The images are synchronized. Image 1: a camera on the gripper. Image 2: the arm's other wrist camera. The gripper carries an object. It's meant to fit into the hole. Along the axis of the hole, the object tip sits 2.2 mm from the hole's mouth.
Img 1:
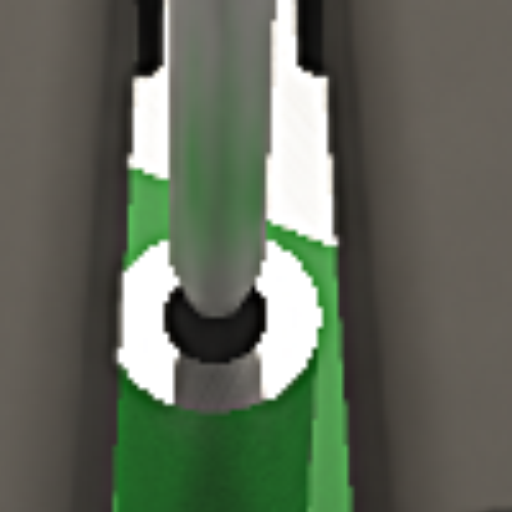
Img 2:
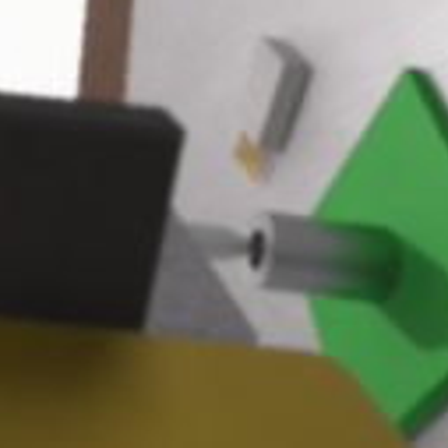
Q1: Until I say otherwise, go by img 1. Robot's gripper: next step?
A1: It's lined up and straight, so slide it straight in.

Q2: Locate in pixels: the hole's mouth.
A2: (215, 315)

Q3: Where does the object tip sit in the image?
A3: (216, 293)

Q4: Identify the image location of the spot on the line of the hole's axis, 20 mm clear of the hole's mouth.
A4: (219, 117)

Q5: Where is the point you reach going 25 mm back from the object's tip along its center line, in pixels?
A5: (221, 36)

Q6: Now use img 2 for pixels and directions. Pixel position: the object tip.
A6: (244, 247)

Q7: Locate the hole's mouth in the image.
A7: (256, 249)

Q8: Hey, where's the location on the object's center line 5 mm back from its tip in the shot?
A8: (218, 243)

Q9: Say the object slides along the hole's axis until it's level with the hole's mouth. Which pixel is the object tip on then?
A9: (256, 248)

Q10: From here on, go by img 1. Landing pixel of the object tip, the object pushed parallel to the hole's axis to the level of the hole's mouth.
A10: (216, 313)
